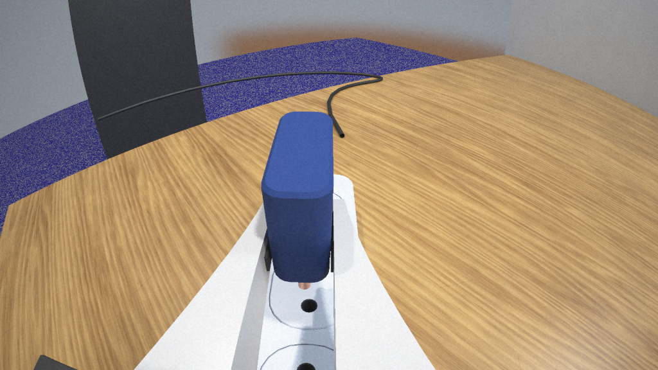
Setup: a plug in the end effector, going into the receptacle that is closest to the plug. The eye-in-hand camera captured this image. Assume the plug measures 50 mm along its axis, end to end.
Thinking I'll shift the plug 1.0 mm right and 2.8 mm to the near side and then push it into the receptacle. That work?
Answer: No. That move goes the wrong way. Swing the plug's top 3.1° to the far side, pivoting on its leading end. Move the plug 1.0 mm right and 2.8 mm to the far side. Then slide it straight in.
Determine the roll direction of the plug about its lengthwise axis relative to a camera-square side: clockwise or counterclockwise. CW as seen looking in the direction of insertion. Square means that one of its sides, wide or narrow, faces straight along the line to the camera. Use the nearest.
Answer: clockwise
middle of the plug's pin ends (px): x=305, y=263
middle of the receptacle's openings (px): x=310, y=286
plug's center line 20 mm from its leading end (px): x=304, y=225
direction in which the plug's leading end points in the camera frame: [-0.03, 0.78, 0.62]
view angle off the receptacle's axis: 36.2°
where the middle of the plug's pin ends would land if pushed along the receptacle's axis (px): x=308, y=292
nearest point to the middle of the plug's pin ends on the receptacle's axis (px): x=308, y=257
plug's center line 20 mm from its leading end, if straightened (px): x=303, y=222
